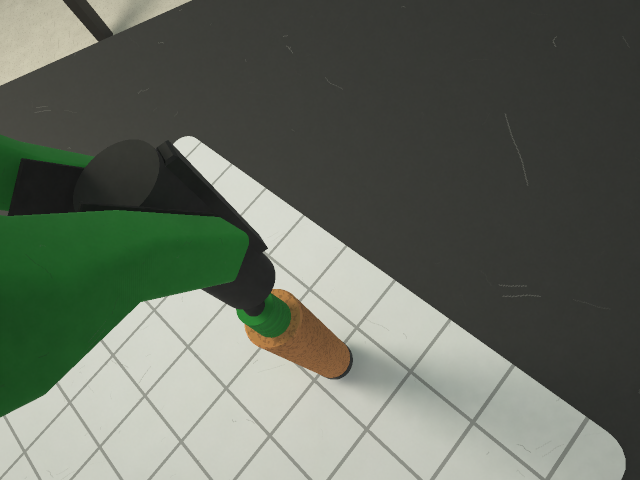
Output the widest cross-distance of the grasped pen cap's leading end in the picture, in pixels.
61
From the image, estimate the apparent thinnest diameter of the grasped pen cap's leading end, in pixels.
51
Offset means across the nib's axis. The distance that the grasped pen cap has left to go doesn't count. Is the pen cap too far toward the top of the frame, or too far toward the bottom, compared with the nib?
Too far toward the top
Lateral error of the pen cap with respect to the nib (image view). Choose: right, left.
Right
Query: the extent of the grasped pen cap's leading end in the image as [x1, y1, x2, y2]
[220, 252, 275, 309]
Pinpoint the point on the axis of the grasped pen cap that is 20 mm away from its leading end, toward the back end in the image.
(208, 250)
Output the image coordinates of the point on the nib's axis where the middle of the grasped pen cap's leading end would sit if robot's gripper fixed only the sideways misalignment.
(237, 294)
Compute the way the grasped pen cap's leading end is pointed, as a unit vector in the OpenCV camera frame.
[0.27, 0.41, 0.87]
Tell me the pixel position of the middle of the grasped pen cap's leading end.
(247, 280)
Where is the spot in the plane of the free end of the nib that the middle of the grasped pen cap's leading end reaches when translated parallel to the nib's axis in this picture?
(250, 282)
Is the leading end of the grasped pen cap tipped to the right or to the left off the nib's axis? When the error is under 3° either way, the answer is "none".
none
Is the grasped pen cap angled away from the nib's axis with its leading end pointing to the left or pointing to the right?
Right
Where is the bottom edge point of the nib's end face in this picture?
(239, 303)
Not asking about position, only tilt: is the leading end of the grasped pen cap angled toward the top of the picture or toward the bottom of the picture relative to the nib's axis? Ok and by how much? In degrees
1° down
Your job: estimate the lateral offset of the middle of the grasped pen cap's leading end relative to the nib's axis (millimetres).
4.4
